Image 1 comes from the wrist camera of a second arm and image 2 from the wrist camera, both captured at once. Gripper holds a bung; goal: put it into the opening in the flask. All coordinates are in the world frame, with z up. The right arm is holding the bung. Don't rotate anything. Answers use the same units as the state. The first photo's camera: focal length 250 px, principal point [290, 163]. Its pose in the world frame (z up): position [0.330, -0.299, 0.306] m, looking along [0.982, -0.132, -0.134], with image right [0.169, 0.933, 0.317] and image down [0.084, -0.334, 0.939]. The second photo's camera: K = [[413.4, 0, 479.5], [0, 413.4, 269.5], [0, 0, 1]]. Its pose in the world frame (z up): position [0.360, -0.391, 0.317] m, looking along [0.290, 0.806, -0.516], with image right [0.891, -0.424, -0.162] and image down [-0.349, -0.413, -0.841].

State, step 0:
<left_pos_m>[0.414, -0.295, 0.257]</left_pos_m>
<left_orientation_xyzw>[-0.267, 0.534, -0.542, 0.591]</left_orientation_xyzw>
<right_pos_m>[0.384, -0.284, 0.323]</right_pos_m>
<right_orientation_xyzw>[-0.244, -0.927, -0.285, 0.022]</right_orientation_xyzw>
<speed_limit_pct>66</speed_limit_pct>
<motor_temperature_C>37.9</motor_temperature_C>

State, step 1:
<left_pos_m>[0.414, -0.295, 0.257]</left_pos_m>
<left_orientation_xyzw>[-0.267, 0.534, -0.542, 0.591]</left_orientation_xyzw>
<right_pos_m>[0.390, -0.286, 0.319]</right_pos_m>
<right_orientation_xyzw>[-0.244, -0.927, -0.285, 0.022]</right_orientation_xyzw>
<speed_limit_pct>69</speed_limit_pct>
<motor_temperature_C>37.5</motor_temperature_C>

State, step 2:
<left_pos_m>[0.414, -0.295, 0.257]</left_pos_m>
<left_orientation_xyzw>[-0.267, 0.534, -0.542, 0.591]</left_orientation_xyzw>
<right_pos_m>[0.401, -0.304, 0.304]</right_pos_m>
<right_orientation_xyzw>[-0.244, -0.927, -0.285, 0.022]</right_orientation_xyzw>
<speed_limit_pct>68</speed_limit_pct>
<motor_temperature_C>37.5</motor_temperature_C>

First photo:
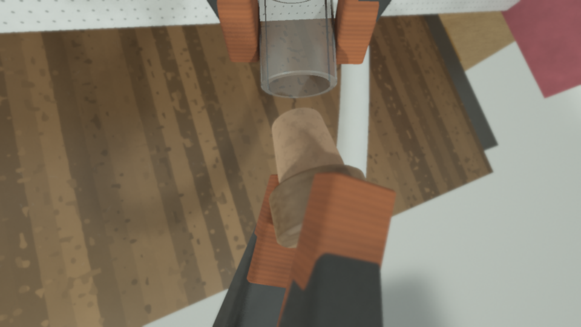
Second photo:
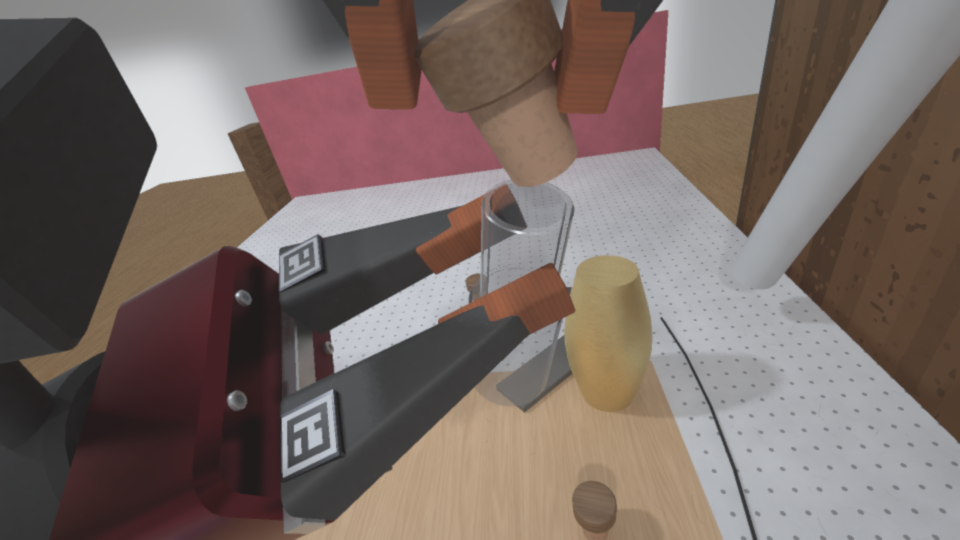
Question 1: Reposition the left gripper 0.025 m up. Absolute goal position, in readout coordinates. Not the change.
[0.414, -0.295, 0.282]

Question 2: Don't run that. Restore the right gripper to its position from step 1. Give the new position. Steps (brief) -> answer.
Now at [0.401, -0.304, 0.304]
Move by [-0.011, 0.018, 0.015]
x: 0.401 - 0.011 = 0.390
y: -0.304 + 0.018 = -0.286
z: 0.304 + 0.015 = 0.319
Answer: [0.390, -0.286, 0.319]
